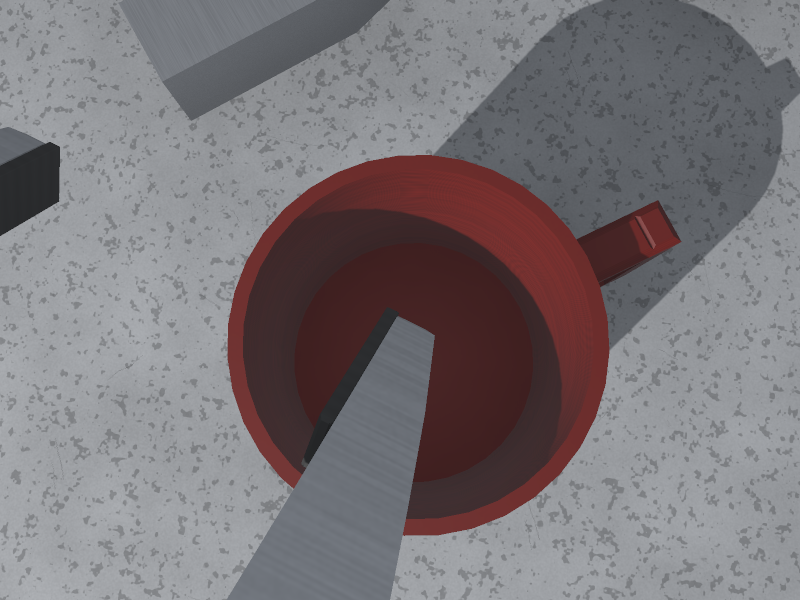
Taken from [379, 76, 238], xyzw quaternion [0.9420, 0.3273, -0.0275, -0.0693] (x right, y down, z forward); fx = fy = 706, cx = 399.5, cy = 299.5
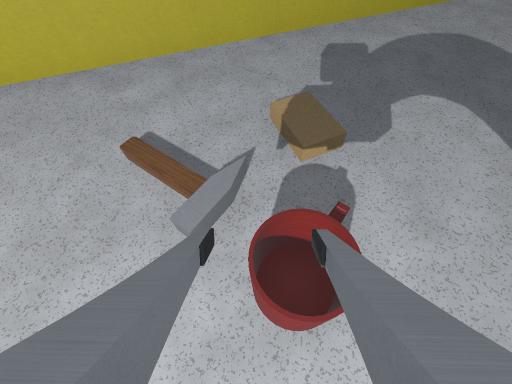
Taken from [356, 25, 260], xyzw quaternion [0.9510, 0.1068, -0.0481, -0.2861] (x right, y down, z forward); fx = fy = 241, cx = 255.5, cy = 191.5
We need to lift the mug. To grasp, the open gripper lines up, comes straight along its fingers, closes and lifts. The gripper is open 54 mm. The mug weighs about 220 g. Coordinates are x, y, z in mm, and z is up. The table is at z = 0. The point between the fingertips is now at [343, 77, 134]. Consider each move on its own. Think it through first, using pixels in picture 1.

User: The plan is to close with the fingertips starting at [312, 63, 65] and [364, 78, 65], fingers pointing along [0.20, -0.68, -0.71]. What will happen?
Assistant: Open fingertips: [159, 278] and [359, 360]
Their height above the table: 65 mm
Way in: clear.
The fingers overlap it by 24 mm from their tips.
Width at the pads: 4 mm
Once gripped, the pads press on it about 10° from head-on.
Weight: about 220 g
Center of mass: [432, 344]
The pads can hold that.
Answer: It's held firmly, and lifts cleanly.

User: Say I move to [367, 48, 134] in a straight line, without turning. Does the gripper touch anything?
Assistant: Path of the gripper's tip: [216, 250] to [215, 509]
Height above the table: 134 mm to 134 mm
Nothing is in the way.
Answer: No
